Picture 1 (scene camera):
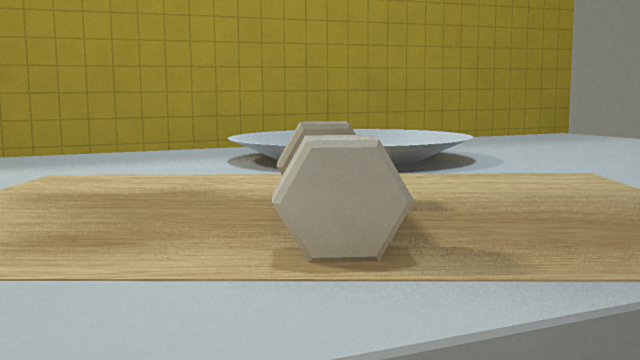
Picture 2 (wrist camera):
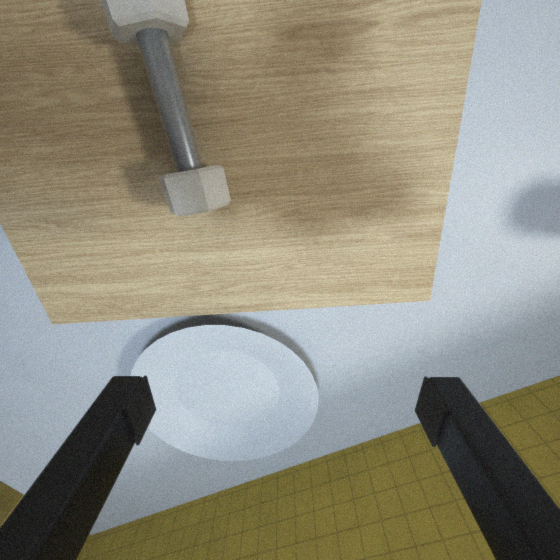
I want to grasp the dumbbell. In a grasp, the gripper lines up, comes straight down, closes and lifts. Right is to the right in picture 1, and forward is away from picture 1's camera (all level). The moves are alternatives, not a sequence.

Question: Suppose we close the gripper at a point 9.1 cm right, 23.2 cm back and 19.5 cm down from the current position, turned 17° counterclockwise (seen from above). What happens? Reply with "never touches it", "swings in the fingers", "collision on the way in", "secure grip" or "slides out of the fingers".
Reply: never touches it

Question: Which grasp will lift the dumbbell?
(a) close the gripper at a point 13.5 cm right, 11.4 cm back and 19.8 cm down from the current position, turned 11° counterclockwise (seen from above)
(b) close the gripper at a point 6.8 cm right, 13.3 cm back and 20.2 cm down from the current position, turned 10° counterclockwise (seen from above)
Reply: (b)

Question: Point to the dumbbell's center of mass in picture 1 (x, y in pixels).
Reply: (330, 176)

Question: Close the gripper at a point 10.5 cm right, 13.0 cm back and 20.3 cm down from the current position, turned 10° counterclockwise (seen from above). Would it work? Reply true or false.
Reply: true

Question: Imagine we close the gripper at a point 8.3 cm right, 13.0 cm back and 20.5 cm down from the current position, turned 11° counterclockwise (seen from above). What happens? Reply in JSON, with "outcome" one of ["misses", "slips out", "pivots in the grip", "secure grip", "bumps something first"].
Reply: {"outcome": "secure grip"}
